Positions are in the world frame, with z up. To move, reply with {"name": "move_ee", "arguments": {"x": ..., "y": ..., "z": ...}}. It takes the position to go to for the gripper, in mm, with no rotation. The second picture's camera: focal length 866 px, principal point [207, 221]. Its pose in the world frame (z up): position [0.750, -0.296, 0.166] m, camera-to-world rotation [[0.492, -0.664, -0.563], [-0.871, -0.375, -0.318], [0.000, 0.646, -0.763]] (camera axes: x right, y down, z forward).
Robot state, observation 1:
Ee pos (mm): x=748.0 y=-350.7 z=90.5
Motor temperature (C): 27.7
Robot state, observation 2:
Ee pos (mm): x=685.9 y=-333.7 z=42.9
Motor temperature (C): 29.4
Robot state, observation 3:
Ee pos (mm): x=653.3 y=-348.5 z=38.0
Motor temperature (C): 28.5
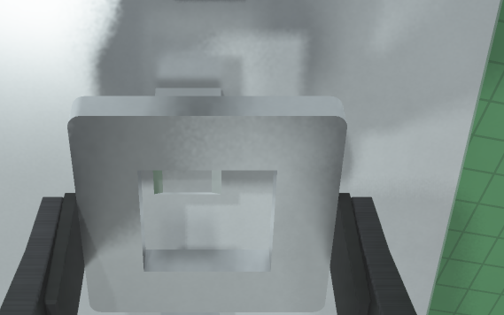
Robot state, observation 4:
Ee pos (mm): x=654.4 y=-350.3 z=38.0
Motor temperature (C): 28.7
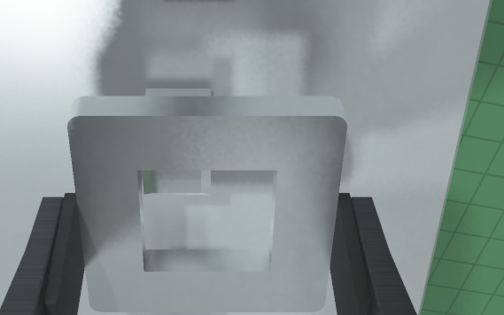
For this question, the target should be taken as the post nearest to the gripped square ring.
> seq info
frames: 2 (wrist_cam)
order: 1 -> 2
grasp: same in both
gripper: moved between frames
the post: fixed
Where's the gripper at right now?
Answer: x=654.4 y=-350.3 z=38.0
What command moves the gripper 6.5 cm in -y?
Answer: {"name": "move_ee", "arguments": {"x": 654.4, "y": -415.3, "z": 38.0}}
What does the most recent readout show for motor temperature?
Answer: 28.7 C
